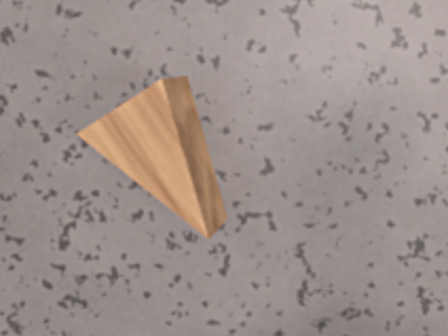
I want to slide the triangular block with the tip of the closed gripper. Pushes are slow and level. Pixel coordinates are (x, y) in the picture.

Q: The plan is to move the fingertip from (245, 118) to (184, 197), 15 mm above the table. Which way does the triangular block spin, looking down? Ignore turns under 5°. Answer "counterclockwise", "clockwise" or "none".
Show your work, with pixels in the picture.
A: In the picture, it goes mostly down.
The center of mass is at (163, 146). Projected to the push's height, it's at (167, 144).
The push's line passes right of the center of mass.
Pushing down, right of the center of mass, turns it clockwise.
Answer: clockwise
